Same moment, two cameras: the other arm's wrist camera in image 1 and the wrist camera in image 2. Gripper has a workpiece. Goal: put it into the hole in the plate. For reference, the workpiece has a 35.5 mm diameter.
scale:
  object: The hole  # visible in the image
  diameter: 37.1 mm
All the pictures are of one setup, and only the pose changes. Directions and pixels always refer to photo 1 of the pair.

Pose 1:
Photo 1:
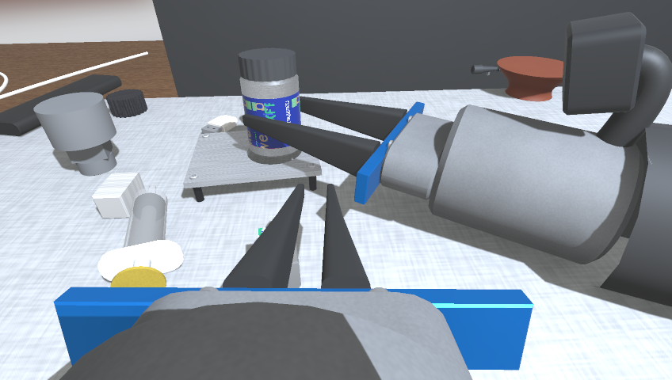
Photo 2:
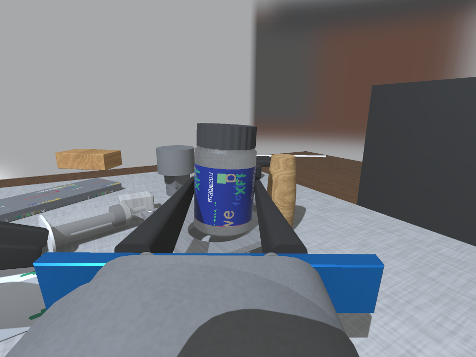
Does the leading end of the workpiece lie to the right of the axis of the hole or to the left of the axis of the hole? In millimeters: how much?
1.3 mm right

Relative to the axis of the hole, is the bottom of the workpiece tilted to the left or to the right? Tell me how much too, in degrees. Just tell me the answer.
1 deg left

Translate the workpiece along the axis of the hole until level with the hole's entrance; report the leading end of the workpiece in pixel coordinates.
(276, 148)

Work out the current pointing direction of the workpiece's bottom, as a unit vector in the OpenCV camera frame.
[0.01, 0.85, 0.53]

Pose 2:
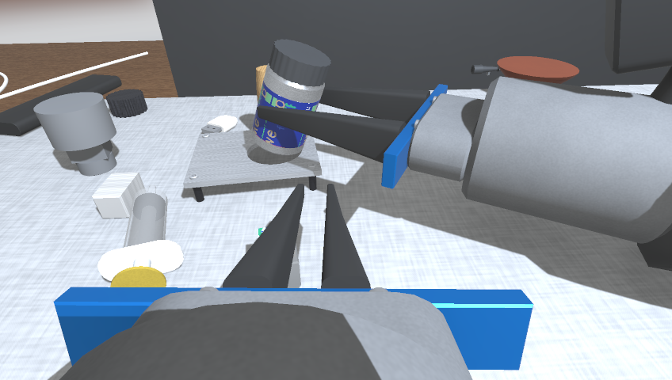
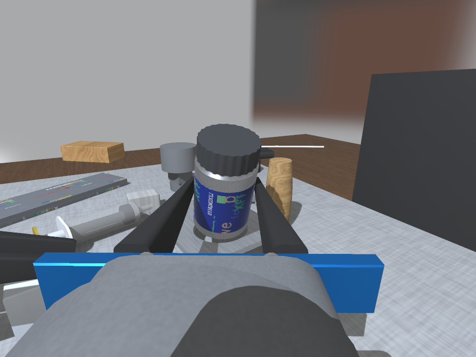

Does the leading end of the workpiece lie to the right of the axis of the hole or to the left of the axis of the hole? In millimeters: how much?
2.3 mm right

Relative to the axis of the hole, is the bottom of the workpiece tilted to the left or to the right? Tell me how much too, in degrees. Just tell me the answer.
19 deg left

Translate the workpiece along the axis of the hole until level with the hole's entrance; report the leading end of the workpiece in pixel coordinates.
(278, 151)

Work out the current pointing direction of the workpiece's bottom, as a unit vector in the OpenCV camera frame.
[-0.33, 0.75, 0.58]
